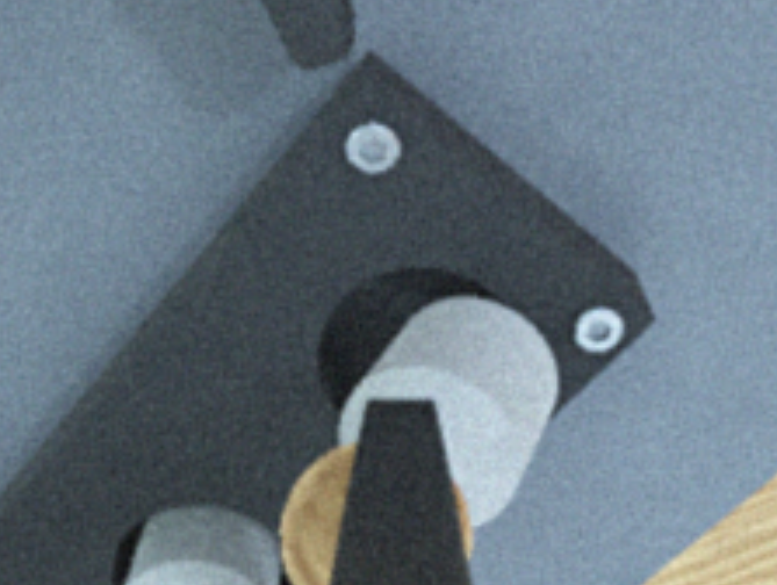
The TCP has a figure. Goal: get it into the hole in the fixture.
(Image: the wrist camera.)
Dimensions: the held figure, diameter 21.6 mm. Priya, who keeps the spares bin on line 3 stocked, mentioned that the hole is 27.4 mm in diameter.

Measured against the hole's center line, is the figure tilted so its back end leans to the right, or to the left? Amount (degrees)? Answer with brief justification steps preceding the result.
Leading end at [475, 373]
10 mm back along its center line: [453, 410]
If it were straight, that would be at [480, 414]
The difference has a component of 26.9 px to the left
At about 8.29 px/mm, that's 26.9 / 8.29 = 3.2 mm
Its back end leans asin(3.2 / 10) = 19° that way, so its leading end points to the right
=> left, 19 degrees

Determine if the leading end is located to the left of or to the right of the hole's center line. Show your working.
Leading end at [475, 373], hole at [419, 361]
Gap along the axis ≈ 5.0 mm
Pushed straight in, it lands at [473, 354]
Its miss has a component of 54.0 px to the right
Scale that way ≈ 7.56 px/mm
Offset = 54.0 / 7.56 = 7.1 mm
=> right
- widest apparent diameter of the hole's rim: 206 px
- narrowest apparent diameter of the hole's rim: 179 px
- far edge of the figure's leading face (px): [478, 442]
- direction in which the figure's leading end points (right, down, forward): [0.33, -0.43, 0.84]
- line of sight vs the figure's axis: 32 degrees
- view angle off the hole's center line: 29 degrees
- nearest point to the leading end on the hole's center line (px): [420, 380]
